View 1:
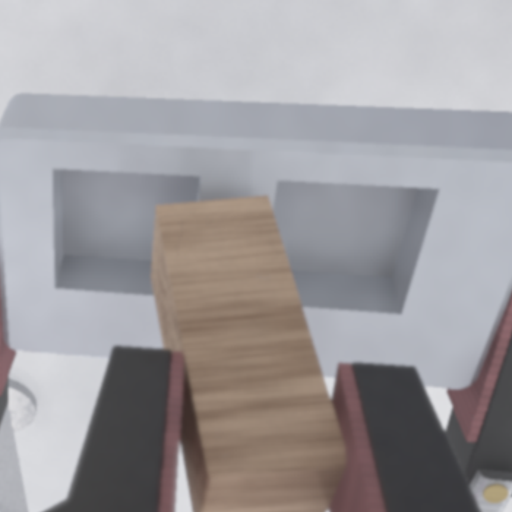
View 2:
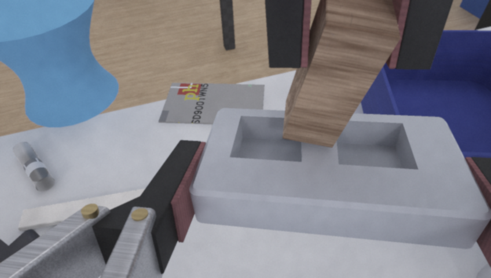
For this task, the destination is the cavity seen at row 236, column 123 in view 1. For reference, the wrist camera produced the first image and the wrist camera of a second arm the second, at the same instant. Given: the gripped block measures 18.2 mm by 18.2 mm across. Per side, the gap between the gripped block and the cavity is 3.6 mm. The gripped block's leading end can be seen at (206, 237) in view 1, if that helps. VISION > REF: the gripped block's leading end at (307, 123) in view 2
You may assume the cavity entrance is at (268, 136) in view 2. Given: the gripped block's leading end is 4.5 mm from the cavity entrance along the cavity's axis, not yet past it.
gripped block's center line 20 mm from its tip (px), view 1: (228, 330)
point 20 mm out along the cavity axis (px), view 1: (111, 301)
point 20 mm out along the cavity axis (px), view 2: (268, 91)
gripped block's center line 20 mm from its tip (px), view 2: (324, 87)
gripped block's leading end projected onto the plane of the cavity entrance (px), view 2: (307, 132)
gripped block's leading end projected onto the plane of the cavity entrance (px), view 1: (206, 223)

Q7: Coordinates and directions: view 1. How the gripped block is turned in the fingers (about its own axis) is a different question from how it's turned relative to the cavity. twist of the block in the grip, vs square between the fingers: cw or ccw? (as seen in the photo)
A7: cw

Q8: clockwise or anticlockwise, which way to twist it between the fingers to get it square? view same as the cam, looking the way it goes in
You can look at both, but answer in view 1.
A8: anticlockwise

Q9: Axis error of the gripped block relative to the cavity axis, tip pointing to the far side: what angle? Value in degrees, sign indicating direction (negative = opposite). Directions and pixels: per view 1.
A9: -14.8

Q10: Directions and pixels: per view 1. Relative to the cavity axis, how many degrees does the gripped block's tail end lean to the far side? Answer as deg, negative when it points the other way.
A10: 14.8

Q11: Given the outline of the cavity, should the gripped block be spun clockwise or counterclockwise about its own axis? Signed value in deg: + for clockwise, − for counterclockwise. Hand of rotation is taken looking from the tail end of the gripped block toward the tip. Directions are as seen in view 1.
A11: 1.2

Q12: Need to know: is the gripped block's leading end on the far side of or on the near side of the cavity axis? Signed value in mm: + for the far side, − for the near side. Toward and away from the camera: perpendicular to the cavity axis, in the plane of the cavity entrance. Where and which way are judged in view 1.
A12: -4

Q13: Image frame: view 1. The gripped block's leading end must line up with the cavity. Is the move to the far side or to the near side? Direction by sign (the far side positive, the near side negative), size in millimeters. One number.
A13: 4

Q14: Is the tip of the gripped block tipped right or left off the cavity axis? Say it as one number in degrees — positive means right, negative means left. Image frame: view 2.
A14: -11.7

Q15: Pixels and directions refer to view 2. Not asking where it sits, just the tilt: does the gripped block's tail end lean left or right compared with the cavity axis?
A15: right
